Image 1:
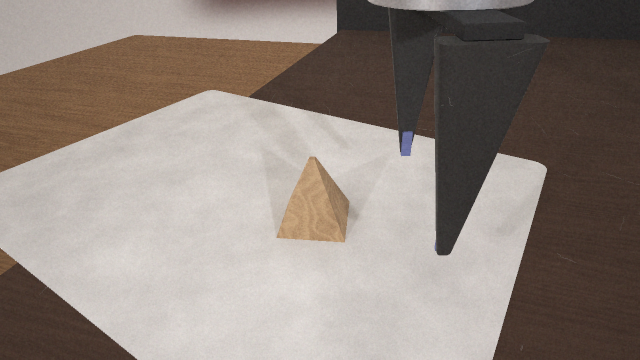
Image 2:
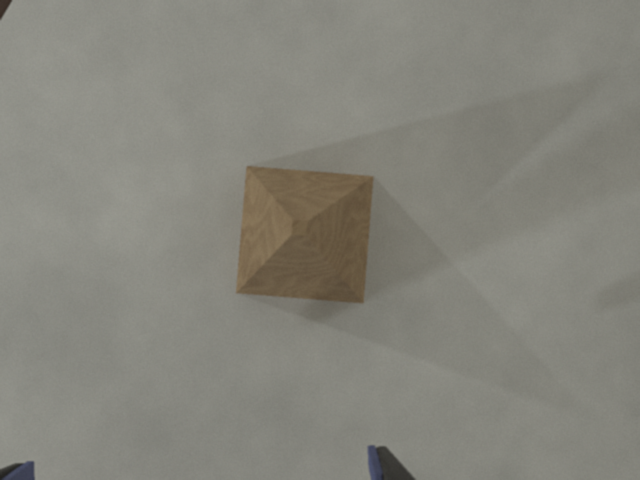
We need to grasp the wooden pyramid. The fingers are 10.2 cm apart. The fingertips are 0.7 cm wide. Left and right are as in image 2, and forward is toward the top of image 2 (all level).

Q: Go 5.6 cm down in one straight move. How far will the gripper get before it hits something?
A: About 4.5 cm
